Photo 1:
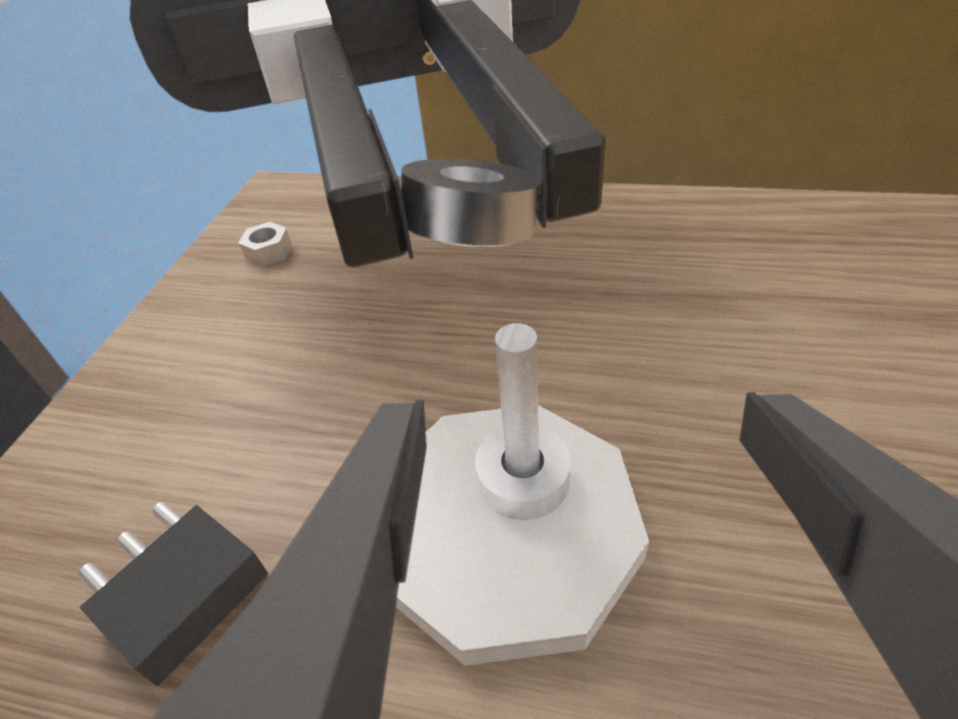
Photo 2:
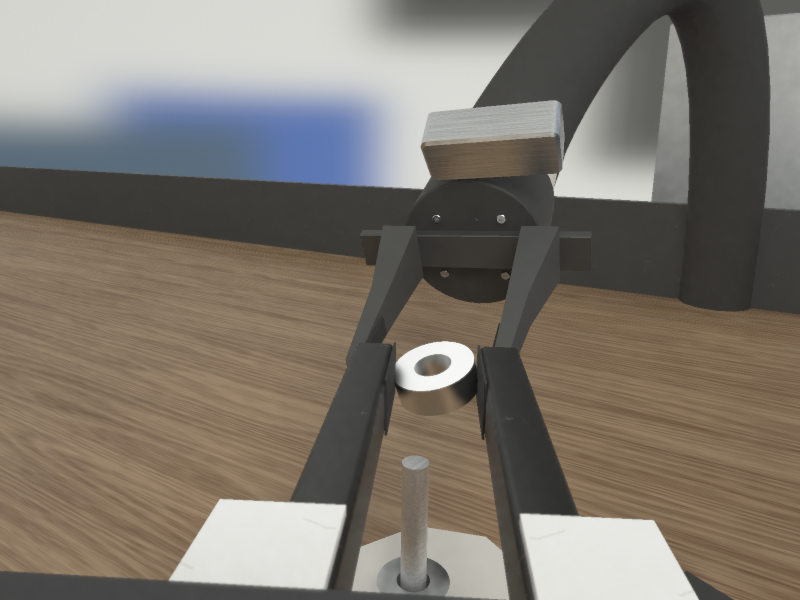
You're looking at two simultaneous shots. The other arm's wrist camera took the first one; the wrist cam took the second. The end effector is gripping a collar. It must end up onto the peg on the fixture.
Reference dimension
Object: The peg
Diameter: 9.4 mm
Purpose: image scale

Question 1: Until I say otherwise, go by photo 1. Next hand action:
Tilt the collar's rear end 10 degrees to the left and 16 degrees nearer to the camera, pivoting on its lower end. Shift the collar 8 mm to the right and 3 mm nearer to the camera. Then slide it straight on.
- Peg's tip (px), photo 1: (515, 337)
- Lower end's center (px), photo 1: (467, 224)
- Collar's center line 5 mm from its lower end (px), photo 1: (469, 199)
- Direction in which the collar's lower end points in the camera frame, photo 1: [-0.09, 0.87, 0.48]
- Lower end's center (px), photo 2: (439, 389)
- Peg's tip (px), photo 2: (415, 462)
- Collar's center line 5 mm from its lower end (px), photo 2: (435, 377)
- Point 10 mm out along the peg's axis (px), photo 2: (416, 435)
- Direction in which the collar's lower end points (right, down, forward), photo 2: [0.24, 0.87, 0.42]
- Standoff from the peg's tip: 29 mm
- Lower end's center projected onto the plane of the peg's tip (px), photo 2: (436, 470)
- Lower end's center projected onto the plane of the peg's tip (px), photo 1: (479, 332)

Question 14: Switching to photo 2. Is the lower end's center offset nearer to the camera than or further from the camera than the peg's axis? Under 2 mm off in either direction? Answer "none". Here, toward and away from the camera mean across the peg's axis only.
Nearer

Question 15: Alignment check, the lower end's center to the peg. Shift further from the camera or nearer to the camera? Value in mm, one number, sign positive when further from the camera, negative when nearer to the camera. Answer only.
+5

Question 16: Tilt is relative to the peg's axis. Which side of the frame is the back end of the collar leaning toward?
Left
